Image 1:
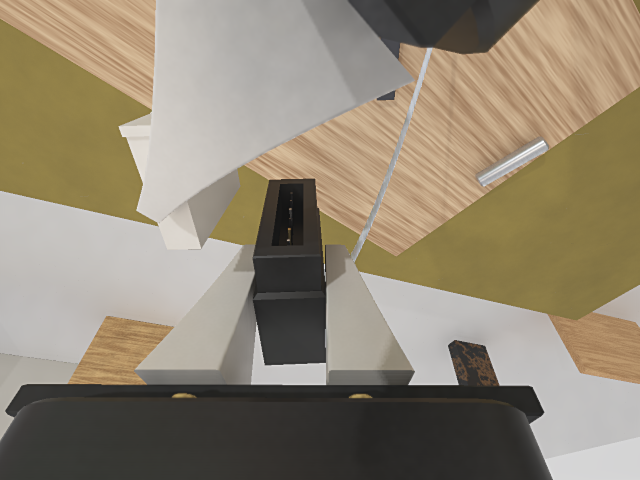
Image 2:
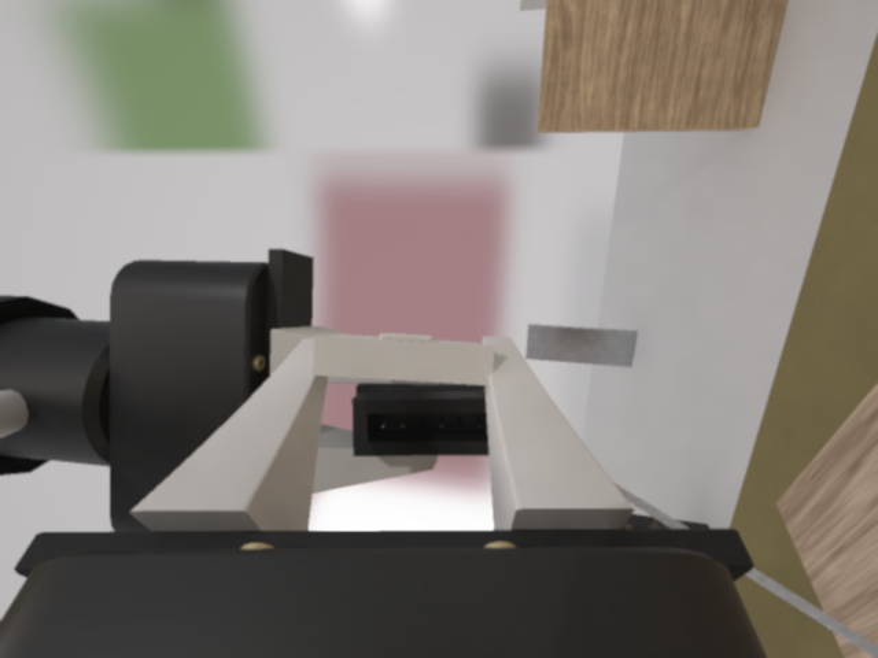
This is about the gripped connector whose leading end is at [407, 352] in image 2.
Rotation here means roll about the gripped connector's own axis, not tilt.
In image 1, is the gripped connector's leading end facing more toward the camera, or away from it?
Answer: Away
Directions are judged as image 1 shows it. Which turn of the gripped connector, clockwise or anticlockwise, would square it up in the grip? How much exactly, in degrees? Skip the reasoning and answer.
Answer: Anticlockwise, 4°
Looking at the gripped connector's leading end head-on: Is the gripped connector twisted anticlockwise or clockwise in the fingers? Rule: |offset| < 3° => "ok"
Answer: Anticlockwise
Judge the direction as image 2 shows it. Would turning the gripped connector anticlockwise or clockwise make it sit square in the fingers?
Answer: Anticlockwise
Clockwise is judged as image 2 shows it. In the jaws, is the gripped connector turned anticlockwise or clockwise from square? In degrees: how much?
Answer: Clockwise, 4°
